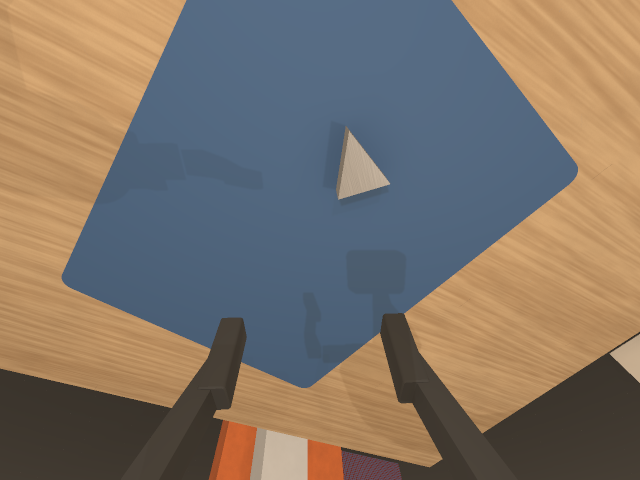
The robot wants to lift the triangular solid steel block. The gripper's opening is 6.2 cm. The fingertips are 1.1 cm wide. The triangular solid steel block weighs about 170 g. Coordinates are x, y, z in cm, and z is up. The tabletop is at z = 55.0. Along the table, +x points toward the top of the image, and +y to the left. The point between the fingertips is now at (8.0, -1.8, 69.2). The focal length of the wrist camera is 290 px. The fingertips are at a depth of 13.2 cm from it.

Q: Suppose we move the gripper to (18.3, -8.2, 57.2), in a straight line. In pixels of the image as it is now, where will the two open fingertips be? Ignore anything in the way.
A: (361, 63) and (458, 63)

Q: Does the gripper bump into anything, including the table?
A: No.

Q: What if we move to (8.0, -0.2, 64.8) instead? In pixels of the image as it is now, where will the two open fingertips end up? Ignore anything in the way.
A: (231, 270) and (338, 268)

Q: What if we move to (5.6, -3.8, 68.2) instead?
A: (293, 346) and (410, 342)
